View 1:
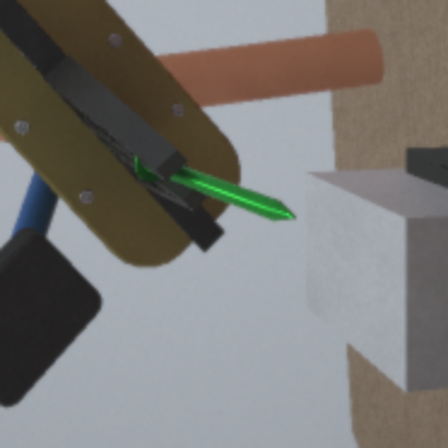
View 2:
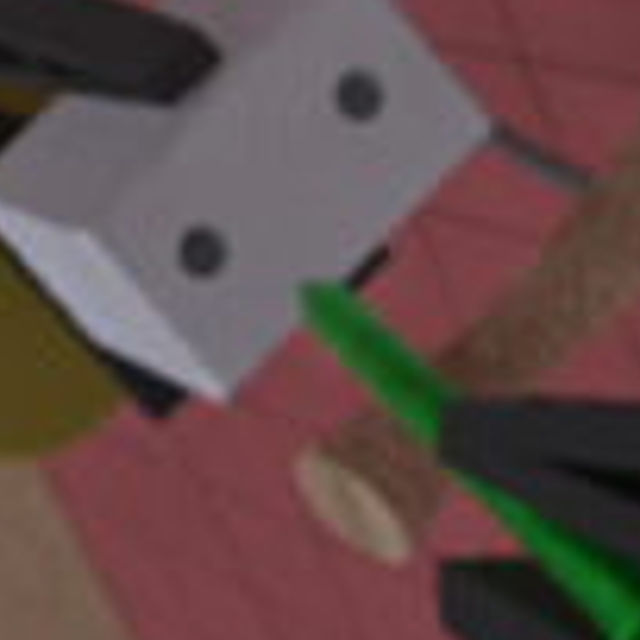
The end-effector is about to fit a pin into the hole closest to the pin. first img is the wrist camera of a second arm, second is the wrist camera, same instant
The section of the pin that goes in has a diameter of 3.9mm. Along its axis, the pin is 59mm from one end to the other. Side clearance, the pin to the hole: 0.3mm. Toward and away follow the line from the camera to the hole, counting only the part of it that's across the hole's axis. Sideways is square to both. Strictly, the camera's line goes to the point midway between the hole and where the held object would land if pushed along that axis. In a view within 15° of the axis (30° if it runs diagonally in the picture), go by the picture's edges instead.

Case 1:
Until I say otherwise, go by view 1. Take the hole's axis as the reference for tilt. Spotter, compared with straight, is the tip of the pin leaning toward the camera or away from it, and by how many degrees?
Away from the camera, 10°

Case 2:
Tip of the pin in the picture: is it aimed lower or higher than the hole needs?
higher

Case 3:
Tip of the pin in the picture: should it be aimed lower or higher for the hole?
lower

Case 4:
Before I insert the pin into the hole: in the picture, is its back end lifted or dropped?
Dropped

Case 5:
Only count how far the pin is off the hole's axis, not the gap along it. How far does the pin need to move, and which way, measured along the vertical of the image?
1.1 mm toward the top

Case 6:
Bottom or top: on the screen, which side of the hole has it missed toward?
bottom
